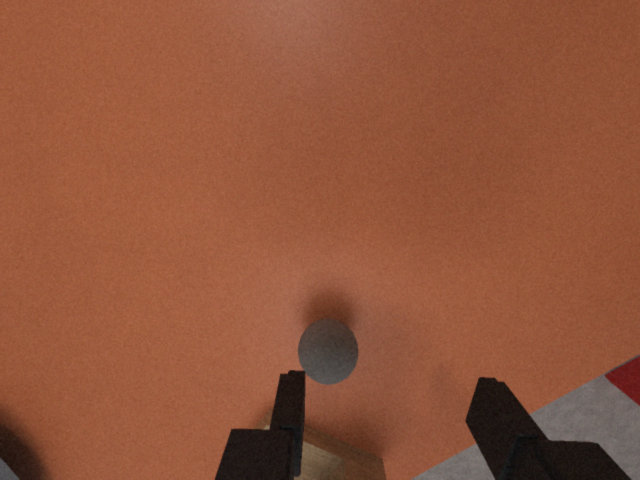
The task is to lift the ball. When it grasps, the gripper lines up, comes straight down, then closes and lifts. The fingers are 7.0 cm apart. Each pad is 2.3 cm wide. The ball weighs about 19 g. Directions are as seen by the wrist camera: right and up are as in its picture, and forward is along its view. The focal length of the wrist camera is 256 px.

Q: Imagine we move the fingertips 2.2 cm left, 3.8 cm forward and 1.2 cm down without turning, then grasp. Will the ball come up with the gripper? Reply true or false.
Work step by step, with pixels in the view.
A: Open fingertips: (269, 375) and (392, 379)
Their height above the table: 4.2 cm
Way in: clear.
Between the pads: nothing. They close 0.2 cm short of it.
Answer: false
